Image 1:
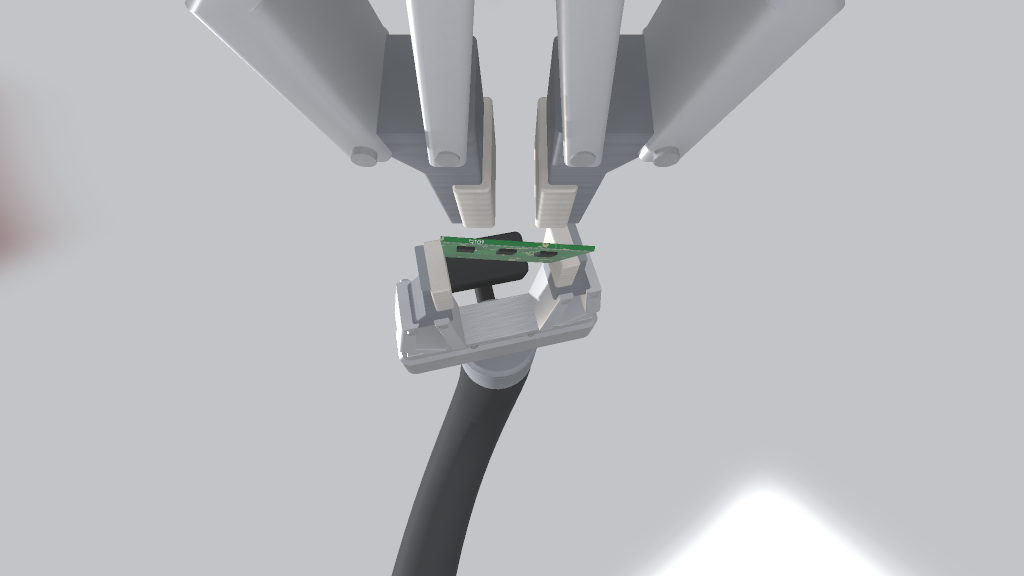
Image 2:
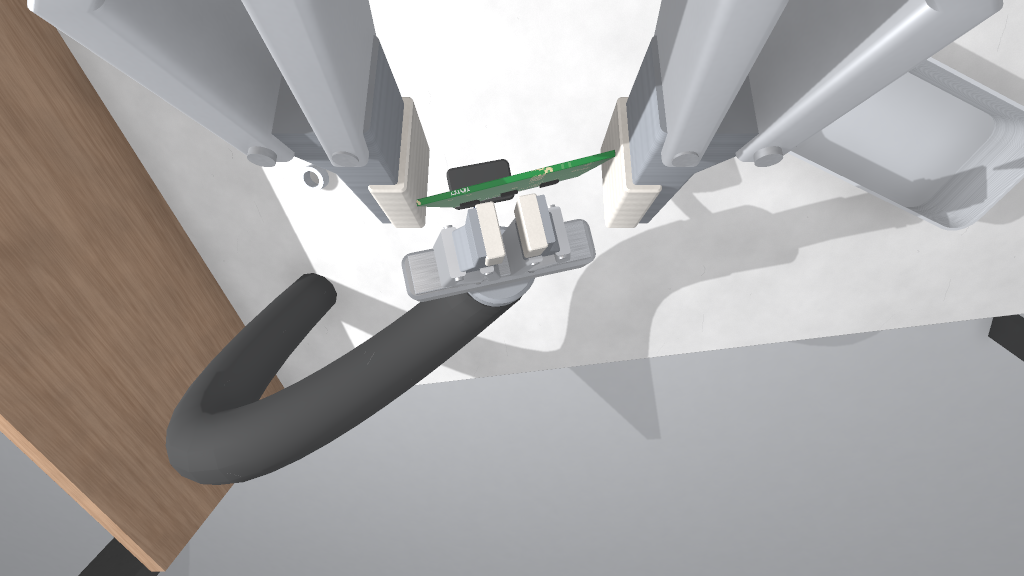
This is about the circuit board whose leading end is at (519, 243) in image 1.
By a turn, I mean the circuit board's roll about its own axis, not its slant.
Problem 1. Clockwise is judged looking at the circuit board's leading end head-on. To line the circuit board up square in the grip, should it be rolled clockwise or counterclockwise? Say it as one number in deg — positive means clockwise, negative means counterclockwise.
-14
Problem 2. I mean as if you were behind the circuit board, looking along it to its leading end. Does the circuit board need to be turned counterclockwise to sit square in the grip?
no
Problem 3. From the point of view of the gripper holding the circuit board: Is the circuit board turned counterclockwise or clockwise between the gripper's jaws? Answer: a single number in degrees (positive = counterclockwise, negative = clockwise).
14
